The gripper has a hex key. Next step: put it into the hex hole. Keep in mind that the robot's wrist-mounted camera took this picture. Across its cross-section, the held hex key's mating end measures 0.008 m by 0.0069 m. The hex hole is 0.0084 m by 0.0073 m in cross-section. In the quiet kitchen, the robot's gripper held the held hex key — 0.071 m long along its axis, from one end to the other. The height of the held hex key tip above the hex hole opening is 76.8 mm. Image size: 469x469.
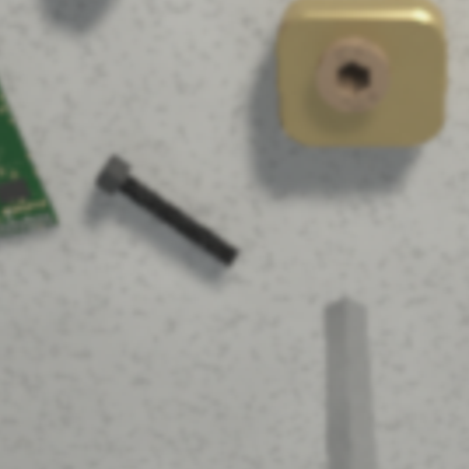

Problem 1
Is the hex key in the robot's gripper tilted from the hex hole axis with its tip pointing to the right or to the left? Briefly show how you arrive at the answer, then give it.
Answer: Tip at [345, 314]
30 mm back along its center line: [350, 432]
If it were straight, that would be at [339, 433]
The difference has a component of 10.5 px to the right
At about 6.95 px/mm, that's 10.5 / 6.95 = 1.5 mm
Its back end leans asin(1.5 / 30) = 3° that way, so its tip points to the left
=> left
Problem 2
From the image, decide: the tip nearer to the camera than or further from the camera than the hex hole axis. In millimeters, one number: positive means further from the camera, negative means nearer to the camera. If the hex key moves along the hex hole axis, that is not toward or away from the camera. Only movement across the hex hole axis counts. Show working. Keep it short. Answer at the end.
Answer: Tip at [345, 314], hex hole at [352, 79]
Gap along the axis ≈ 76.8 mm
Pushed straight in, it lands at [355, 114]
Its miss has a component of 34.8 px further from the camera
Scale that way ≈ 4.07 px/mm
Offset = 34.8 / 4.07 = 8.6 mm
=> 8.6
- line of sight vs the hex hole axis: 24 degrees
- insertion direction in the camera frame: [-0.02, -0.37, 0.93]
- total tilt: 3 degrees
